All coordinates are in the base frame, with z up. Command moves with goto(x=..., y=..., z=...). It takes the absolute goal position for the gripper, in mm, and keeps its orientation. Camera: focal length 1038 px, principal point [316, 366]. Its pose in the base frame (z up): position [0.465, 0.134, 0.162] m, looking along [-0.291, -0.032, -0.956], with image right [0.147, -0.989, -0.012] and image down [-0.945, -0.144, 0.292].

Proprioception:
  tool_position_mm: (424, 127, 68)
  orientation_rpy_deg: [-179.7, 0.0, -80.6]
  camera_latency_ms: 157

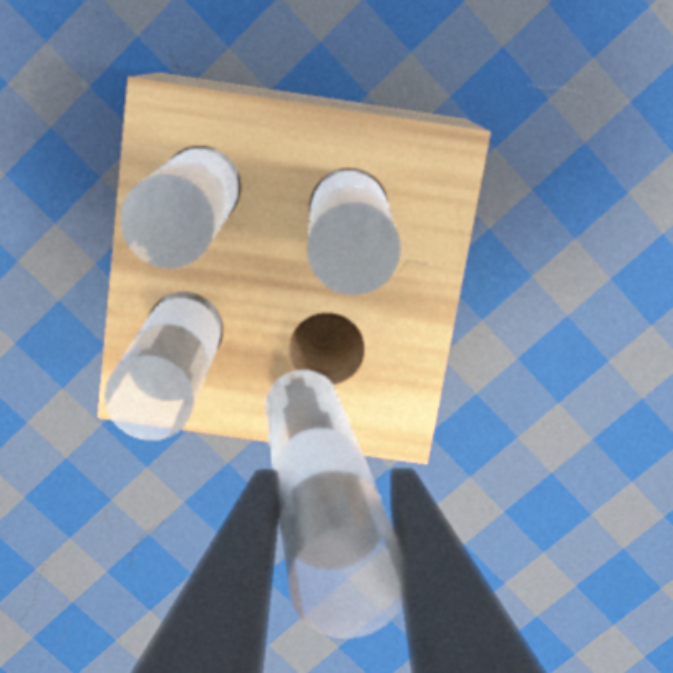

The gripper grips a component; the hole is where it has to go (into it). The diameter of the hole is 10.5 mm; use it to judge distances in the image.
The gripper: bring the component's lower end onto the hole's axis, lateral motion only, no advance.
goto(x=430, y=125, z=68)
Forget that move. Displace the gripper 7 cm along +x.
goto(x=494, y=127, z=68)
